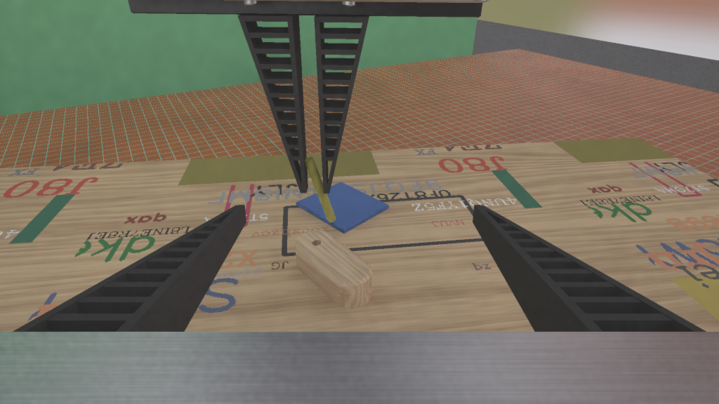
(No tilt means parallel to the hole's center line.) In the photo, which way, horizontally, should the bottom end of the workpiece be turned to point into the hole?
Left
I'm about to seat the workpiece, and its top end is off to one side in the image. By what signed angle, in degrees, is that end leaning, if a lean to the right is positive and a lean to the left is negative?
-16°
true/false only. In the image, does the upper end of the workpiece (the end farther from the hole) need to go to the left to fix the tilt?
false
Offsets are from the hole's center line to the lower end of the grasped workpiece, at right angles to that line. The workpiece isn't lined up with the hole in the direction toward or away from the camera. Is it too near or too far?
Too near
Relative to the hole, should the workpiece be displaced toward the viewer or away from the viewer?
Away from the viewer
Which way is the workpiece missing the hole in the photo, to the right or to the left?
It's missing it to the right.
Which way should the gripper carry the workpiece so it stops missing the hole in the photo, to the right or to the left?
It should carry it to the left.
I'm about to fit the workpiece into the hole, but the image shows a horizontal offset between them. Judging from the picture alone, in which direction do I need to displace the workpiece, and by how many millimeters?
Left, 9 mm.
